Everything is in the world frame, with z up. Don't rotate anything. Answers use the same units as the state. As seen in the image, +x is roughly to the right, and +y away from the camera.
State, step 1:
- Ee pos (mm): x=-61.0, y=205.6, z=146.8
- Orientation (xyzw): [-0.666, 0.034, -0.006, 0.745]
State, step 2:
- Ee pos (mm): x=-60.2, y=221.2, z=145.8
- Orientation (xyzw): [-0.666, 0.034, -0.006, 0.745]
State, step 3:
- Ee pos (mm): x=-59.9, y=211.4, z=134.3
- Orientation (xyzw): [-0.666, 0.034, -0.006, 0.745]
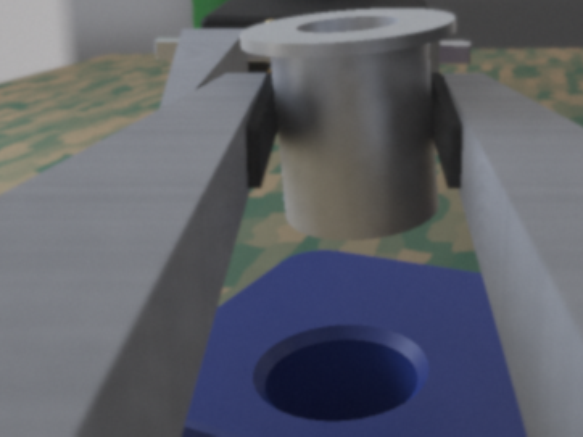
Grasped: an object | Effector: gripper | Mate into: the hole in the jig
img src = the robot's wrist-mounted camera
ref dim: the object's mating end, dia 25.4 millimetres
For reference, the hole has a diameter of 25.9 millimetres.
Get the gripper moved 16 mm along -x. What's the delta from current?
x=-16.0, y=0.0, z=0.0
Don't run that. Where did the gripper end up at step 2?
x=-60.2, y=221.2, z=145.8
